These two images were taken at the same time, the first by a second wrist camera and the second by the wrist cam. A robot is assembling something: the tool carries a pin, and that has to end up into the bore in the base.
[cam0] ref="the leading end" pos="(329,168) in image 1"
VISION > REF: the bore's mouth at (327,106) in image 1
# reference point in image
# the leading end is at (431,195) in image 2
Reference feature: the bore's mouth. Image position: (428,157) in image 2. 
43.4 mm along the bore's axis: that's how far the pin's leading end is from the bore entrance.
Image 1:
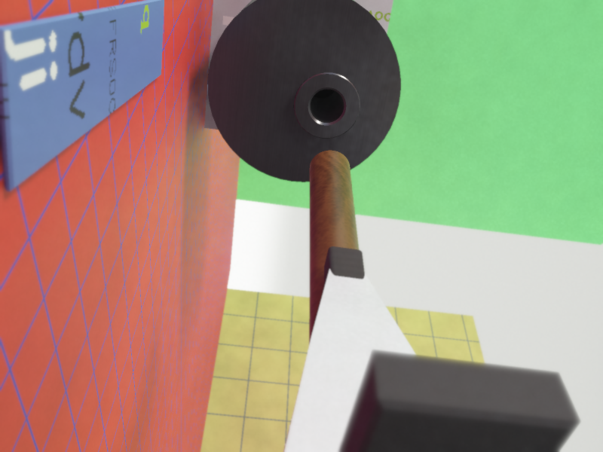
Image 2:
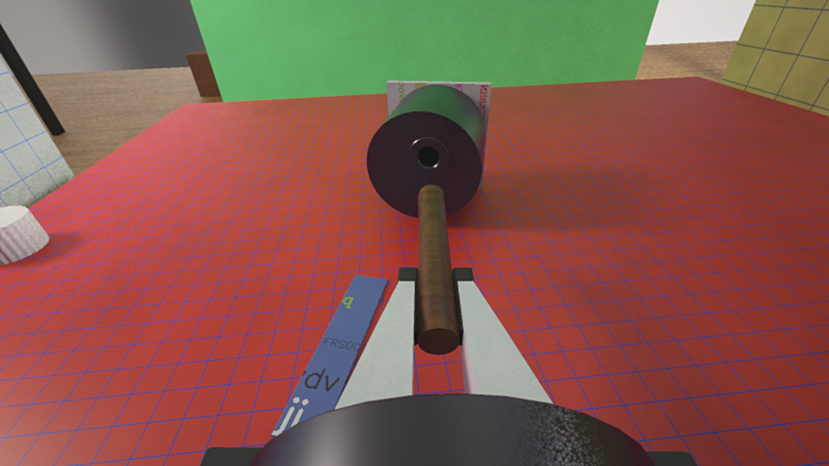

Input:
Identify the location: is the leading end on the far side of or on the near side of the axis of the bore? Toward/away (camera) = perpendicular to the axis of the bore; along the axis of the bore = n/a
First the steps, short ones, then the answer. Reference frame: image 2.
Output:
Image 2: leading end at (431,195), bore at (428,157)
Image 1: leading end at (329,168), bore at (327,106)
Let g be the gap along the axis, d the offset away from image 2's camera, and s the offset to the right in image 2
s ≈ 8.2 mm
In image 2 it looks 16.1 mm out along the axis: 0.43 g + 0.9 d - 0.04 s = 16.1
In image 1 it looks 17.9 mm out along the axis: 0.24 g - 0.63 d + 0.74 s = 17.9
Solving: g = 43.1 mm, d = -2.4 mm
Answer: Near side

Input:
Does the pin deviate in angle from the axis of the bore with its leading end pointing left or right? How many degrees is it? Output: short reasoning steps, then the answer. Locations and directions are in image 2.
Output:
Leading end at (431,195)
50 mm back along its center line: (434,263)
If it were straight, that would be at (409,262)
The difference has a component of 23.8 px right
At about 2.71 px/mm, that's 23.8 / 2.71 = 8.8 mm
Its back end leans asin(8.8 / 50) = 10° that way, so its leading end points left
Answer: Left, 10°

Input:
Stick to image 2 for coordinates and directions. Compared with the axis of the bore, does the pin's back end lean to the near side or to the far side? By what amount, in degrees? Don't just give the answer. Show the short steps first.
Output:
Leading end at (431,195)
50 mm back along its center line: (434,263)
If it were straight, that would be at (409,262)
The difference has a component of 6.0 px to the near side
At about 2.05 px/mm, that's 6.0 / 2.05 = 2.9 mm
Its back end leans asin(2.9 / 50) = 3° that way, so its leading end points to the far side
Answer: Near side, 3°

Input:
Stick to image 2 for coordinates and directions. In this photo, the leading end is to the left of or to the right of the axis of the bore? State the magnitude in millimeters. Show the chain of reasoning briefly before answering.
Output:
Leading end at (431,195), bore at (428,157)
Gap along the axis ≈ 43.4 mm
Pushed straight in, it lands at (443,158)
Its miss has a component of 14.2 px right
Scale that way ≈ 1.73 px/mm
Offset = 14.2 / 1.73 = 8.2 mm
Answer: Right, 8.2 mm
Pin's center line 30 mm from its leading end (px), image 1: (332,226)
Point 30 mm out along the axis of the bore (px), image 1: (332,128)
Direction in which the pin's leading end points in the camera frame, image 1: [0.01, -0.58, 0.81]
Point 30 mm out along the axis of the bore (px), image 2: (418,181)
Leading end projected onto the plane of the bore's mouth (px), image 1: (322,129)

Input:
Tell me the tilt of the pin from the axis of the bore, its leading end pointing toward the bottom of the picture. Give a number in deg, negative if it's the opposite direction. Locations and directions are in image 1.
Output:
-11

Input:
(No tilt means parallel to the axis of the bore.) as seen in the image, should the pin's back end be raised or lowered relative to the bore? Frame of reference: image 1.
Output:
it should be raised.
